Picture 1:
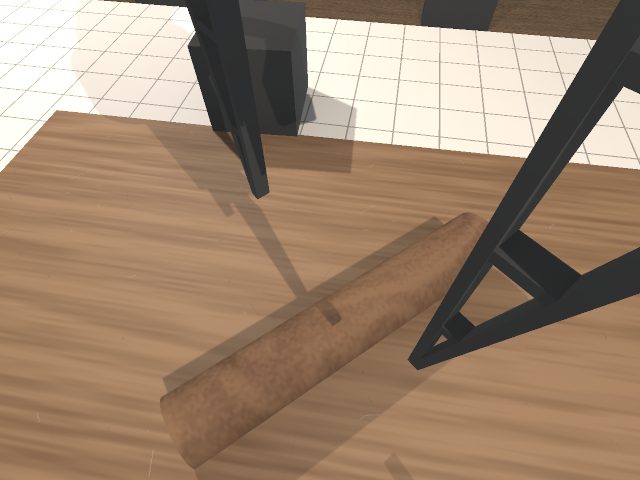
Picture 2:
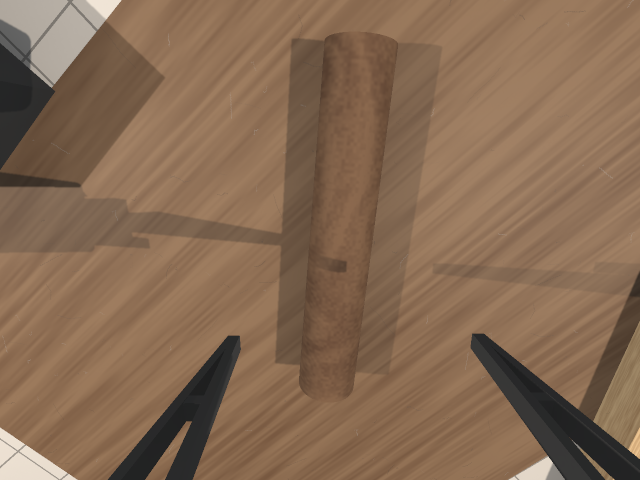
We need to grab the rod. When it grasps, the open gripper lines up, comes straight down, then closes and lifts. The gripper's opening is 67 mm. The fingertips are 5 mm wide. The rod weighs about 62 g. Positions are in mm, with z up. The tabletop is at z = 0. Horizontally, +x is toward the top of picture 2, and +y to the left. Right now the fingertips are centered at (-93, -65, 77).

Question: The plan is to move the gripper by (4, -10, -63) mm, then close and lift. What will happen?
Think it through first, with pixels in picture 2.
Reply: Open fingertips: (290, 257) and (434, 255)
Their height above the table: 15 mm
Way in: clear.
The fingers overlap it by 14 mm from their tips.
Width at the pads: 28 mm
Once gripped, the pads press on it head-on.
Weight: about 62 g
Center of mass: (341, 237), 9 mm horizontally from the middle of where it's gripped
The pads can hold that.
Answer: It's held firmly, and lifts cleanly.

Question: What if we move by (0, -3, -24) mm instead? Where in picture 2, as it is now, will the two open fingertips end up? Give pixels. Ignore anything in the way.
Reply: (264, 304) and (450, 302)

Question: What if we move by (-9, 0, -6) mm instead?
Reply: (246, 354) and (459, 352)
